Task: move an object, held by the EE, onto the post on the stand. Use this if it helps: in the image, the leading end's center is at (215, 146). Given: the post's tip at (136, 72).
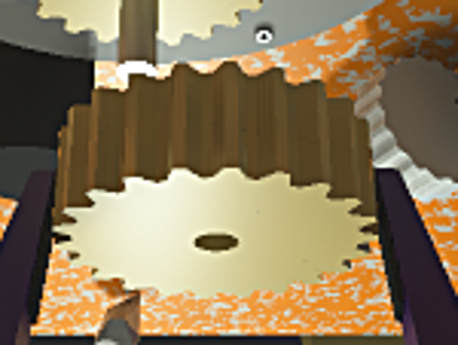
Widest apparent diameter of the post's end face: 40 px
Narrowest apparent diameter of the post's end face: 22 px
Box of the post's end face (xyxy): [116, 61, 156, 83]
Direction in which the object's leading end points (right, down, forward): [-0.01, -0.89, 0.46]
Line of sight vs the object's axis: 61°
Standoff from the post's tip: 14.3 mm
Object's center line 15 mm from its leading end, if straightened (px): (216, 228)
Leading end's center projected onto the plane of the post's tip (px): (215, 74)
